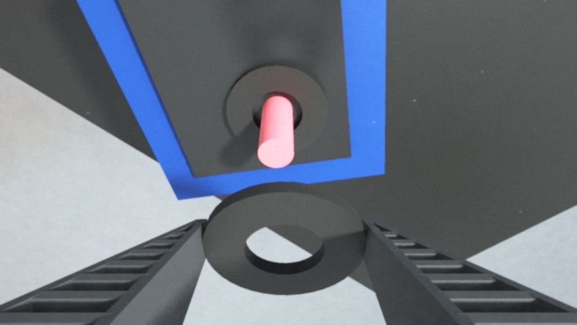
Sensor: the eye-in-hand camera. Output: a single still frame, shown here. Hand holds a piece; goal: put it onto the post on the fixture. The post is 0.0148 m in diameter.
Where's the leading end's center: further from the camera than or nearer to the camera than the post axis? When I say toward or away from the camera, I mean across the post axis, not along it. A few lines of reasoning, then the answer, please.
Leading end at (284, 239), post at (275, 153)
Gap along the axis ≈ 43.6 mm
Pushed straight on, it lands at (284, 156)
Its miss has a component of 2.1 px further from the camera
Scale that way ≈ 1.93 px/mm
Offset = 2.1 / 1.93 = 1.1 mm
Answer: further
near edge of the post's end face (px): (276, 139)
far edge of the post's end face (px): (275, 167)
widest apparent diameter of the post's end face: 36 px
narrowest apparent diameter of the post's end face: 29 px
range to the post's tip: 14.2 cm
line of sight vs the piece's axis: 51°
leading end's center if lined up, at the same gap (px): (272, 237)
